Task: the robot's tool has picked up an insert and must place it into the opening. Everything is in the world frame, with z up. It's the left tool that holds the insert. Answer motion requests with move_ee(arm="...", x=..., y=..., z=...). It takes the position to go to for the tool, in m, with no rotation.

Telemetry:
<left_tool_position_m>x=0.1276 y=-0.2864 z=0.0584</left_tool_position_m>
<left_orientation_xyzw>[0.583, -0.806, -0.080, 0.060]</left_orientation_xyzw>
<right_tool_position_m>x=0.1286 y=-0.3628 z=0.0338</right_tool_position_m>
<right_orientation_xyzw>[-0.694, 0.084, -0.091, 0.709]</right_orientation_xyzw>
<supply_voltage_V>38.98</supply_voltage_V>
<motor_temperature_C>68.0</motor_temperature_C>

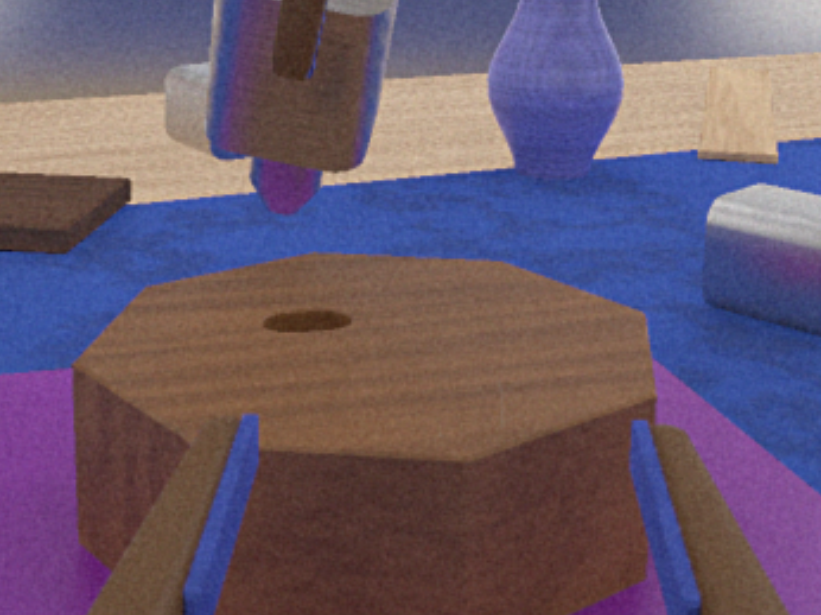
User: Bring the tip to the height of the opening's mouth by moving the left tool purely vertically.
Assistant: move_ee(arm="left", x=0.1276, y=-0.2864, z=0.0540)
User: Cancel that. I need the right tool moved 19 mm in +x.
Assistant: move_ee(arm="right", x=0.1476, y=-0.3628, z=0.0338)
